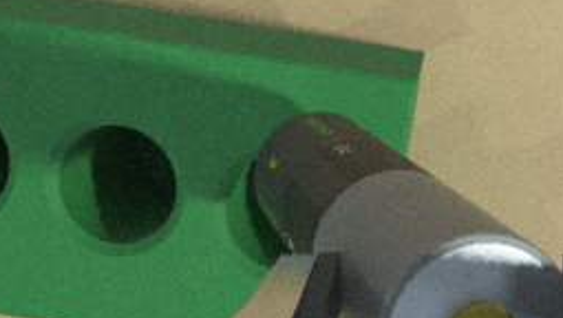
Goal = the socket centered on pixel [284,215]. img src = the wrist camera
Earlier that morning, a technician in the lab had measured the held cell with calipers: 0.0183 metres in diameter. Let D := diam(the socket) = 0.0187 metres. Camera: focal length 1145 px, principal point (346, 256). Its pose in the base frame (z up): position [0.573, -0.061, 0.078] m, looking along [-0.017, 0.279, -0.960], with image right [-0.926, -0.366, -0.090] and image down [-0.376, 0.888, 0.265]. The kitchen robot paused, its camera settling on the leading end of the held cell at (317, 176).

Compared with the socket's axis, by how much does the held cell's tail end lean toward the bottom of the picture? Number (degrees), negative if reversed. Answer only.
1

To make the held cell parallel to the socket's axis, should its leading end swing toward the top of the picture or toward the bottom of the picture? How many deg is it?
Down, 1 deg

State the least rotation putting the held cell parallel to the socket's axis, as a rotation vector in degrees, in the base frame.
[-6, 18, 0]

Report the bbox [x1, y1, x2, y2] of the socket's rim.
[223, 154, 345, 274]

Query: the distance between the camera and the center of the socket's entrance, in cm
17.4 cm

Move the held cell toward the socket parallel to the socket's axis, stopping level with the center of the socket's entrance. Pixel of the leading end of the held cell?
(326, 161)

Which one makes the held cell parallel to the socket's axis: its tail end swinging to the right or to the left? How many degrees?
Left, 19 deg

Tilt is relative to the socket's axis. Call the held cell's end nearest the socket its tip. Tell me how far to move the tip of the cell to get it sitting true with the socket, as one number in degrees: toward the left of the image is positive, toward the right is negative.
-19°

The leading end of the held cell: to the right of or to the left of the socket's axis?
Right

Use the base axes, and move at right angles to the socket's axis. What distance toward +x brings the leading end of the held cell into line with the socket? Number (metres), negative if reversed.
0.0029

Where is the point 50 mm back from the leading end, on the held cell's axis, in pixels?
(426, 282)

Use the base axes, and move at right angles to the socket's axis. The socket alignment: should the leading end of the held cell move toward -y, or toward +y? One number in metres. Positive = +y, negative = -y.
0.0103

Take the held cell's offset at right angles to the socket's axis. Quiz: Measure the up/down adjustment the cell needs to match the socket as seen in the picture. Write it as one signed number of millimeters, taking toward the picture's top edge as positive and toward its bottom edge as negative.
-8.5 mm
